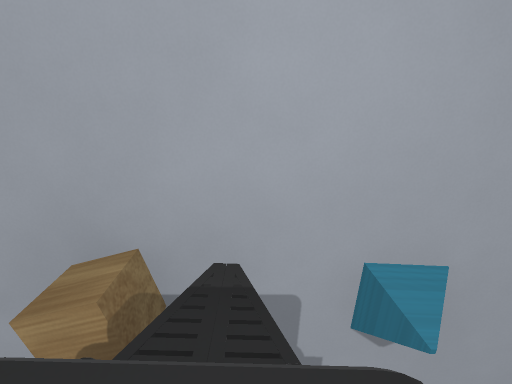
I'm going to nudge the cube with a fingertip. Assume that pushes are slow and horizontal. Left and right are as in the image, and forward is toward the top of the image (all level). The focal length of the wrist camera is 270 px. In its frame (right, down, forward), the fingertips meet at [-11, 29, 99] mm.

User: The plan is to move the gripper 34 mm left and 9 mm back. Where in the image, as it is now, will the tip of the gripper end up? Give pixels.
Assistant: [138, 291]

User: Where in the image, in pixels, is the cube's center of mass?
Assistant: [101, 313]

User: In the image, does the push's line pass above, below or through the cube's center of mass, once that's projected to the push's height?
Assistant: Through it

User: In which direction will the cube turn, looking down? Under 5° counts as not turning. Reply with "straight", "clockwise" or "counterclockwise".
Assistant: straight
